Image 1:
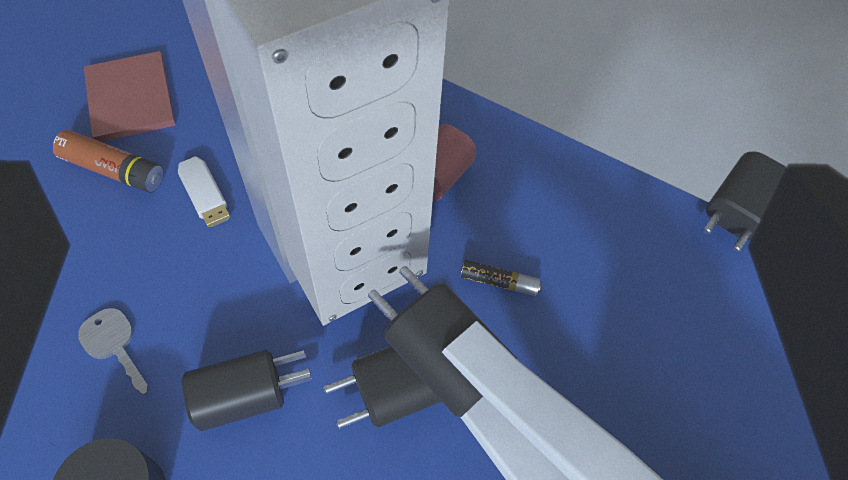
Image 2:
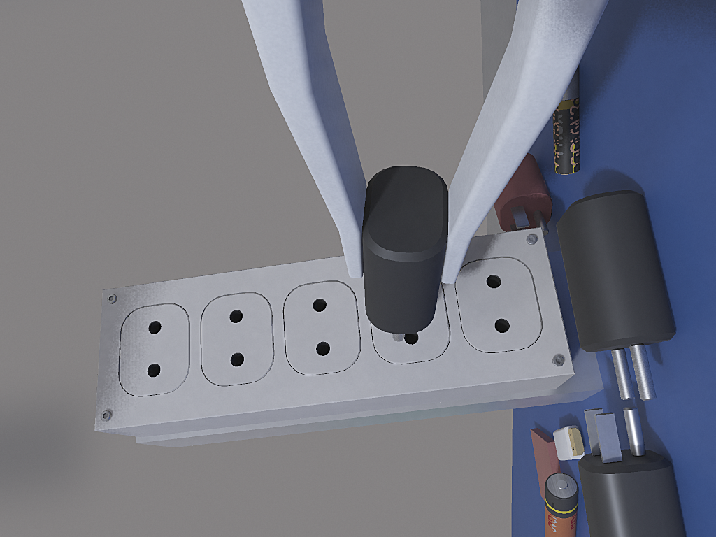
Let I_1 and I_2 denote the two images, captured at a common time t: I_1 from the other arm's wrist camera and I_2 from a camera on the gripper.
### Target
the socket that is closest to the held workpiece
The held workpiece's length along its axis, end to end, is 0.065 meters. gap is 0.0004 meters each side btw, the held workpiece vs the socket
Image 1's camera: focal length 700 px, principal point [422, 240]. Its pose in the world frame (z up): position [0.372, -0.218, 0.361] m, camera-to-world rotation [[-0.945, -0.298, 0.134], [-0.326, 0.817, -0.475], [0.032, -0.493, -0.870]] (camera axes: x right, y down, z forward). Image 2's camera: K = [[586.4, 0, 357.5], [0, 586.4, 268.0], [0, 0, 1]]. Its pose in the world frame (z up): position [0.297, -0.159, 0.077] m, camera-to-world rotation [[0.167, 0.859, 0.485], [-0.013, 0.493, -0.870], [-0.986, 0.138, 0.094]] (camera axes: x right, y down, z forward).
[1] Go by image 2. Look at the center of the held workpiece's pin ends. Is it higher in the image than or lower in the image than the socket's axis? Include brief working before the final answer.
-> Tip at [399, 314], socket at [408, 315]
Gap along the axis ≈ 20.9 mm
Pushed straight in, it lands at [403, 327]
Its miss has a component of 12.2 px toward the bottom of the picture
Scale that way ≈ 2.34 px/mm
Offset = 12.2 / 2.34 = 5.2 mm
Answer: Lower
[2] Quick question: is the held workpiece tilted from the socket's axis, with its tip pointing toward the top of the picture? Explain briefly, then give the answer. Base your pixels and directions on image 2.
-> Tip at [399, 314]
50 mm back along its center line: [404, 236]
If it were straight, that would be at [388, 271]
The difference has a component of 35.8 px toward the top of the picture
At about 3.06 px/mm, that's 35.8 / 3.06 = 11.7 mm
Its tail end leans asin(11.7 / 50) = 14° that way, so its tip points toward the bottom of the picture
Answer: No
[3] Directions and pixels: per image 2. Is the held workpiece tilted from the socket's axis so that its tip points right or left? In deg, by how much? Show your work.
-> Tip at [399, 314]
50 mm back along its center line: [404, 236]
If it were straight, that would be at [388, 271]
The difference has a component of 16.6 px right
At about 3.28 px/mm, that's 16.6 / 3.28 = 5.1 mm
Its tail end leans asin(5.1 / 50) = 6° that way, so its tip points left
Answer: Left, 6°
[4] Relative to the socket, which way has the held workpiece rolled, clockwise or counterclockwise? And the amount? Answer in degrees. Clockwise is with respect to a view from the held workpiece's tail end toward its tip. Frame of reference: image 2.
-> Clockwise, 10°
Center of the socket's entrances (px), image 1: [374, 242]
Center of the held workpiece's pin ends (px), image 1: [386, 280]
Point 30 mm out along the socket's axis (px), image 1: [406, 294]
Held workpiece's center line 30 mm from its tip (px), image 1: [433, 329]
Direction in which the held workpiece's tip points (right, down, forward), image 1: [-0.68, -0.70, 0.23]
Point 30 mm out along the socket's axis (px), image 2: [403, 294]
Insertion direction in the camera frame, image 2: [0.14, 0.33, 0.93]
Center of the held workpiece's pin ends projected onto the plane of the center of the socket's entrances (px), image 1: [364, 243]
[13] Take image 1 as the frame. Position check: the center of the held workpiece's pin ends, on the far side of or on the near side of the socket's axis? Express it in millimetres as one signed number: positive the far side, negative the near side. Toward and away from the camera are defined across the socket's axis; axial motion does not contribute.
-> -3.8
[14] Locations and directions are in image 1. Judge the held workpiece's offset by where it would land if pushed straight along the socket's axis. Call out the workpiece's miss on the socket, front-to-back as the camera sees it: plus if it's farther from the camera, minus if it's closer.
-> -3.8 mm
